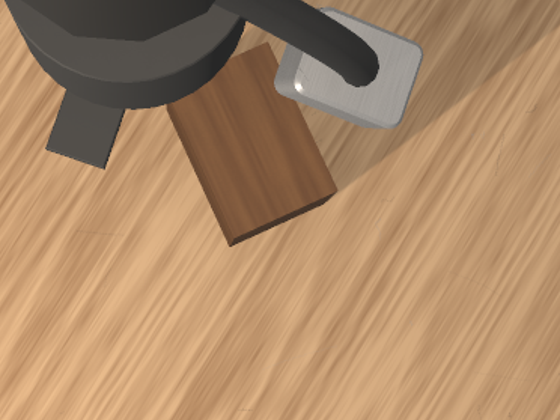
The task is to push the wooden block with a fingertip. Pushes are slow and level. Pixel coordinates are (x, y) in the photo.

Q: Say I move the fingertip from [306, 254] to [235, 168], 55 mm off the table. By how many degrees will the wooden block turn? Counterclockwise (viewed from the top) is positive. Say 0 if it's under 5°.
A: -12
